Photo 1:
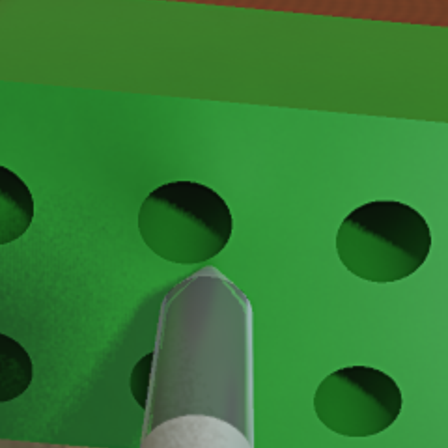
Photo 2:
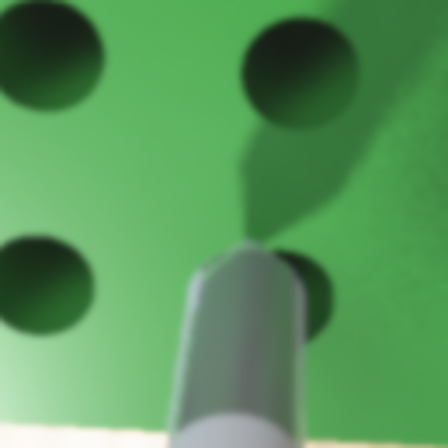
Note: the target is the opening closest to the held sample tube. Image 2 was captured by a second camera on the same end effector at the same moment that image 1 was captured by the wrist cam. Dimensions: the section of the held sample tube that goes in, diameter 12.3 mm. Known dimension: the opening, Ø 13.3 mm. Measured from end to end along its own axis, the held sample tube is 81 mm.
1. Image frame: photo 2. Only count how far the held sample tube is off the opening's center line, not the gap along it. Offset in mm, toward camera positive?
7.3 mm
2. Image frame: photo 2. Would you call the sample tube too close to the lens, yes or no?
Yes
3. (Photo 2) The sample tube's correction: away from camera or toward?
Away from the camera.
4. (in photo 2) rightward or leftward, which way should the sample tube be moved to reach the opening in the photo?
rightward
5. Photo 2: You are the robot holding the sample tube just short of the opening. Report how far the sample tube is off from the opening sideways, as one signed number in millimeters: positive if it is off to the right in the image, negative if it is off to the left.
-3.2 mm
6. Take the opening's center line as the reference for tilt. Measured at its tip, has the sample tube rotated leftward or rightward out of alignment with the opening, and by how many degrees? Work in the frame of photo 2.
Rightward, 2.2°
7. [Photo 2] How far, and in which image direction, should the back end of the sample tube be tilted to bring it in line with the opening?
2.2° to the right
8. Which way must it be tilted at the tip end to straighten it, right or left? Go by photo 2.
left
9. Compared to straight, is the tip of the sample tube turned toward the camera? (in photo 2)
Yes
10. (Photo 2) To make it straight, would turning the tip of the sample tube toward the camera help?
No
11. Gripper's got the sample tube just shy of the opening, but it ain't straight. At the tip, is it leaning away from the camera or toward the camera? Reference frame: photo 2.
Toward
